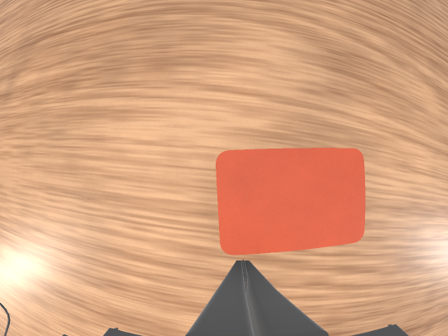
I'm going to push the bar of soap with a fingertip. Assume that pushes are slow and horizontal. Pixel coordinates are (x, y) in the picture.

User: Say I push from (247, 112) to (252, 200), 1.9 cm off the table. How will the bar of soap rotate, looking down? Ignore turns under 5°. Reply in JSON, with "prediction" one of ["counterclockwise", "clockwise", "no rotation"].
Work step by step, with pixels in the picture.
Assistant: In the picture, it goes mostly down.
The center of mass is at (292, 198). Projected to the push's height, it's at (296, 199).
The push's line passes left of the center of mass.
Pushing down, left of the center of mass, turns it counterclockwise.
Answer: {"prediction": "counterclockwise"}
